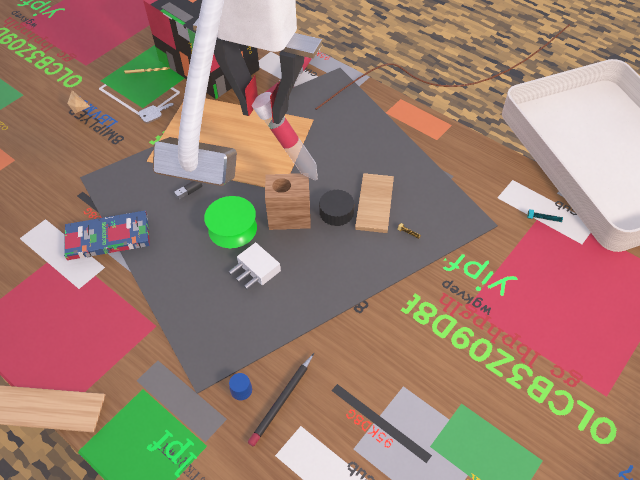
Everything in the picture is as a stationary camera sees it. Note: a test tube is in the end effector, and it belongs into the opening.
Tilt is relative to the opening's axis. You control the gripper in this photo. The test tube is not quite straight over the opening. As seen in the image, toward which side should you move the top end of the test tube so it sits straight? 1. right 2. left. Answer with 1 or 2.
1
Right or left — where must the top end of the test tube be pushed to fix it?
It must be pushed to the right.
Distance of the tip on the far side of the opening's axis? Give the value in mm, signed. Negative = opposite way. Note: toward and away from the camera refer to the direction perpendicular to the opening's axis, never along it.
3
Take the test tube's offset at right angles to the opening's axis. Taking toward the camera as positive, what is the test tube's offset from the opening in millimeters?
-3 mm
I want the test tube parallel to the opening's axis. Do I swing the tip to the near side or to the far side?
far side
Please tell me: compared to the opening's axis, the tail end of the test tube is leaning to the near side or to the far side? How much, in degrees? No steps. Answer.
9° to the far side
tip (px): (315, 178)
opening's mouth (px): (281, 185)
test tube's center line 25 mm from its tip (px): (304, 161)
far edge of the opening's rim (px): (281, 178)
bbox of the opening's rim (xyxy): [272, 178, 291, 192]
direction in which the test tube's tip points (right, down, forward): [0.46, 0.62, 0.64]
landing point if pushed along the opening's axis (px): (315, 181)
